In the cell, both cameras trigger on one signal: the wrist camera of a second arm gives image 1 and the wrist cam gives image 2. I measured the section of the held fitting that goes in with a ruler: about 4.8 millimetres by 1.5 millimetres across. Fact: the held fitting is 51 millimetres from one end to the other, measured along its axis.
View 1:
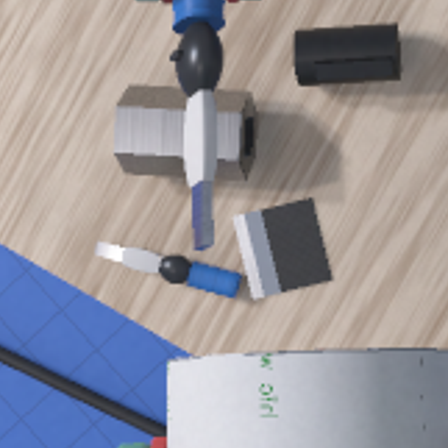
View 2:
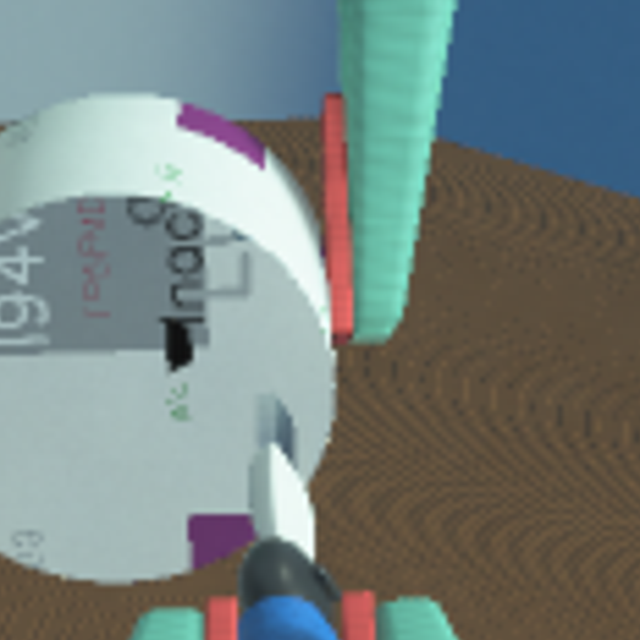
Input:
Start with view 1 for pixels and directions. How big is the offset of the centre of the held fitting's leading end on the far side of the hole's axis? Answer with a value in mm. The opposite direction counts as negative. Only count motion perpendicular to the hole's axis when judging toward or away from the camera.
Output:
-0.6

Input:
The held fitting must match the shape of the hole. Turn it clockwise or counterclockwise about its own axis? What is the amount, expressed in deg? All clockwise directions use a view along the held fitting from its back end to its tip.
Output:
Can't tell exactly from this view: somewhere between 50° clockwise and 21° clockwise. I'd look again from closer, or from another side.

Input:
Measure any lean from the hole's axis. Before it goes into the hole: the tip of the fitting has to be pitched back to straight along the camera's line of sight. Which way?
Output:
Away from the lens
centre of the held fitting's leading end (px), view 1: [202, 248]
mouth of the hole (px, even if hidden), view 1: [268, 356]
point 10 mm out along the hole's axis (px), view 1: [267, 286]
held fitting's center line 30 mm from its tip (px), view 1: [199, 52]
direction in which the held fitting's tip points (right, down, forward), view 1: [0.05, 0.97, -0.24]
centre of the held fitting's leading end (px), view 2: [276, 409]
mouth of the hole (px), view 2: [178, 345]
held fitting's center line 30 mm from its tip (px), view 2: [287, 611]
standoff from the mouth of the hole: 15.8 mm
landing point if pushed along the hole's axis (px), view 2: [274, 330]
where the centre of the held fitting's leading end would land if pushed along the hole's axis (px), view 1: [203, 358]
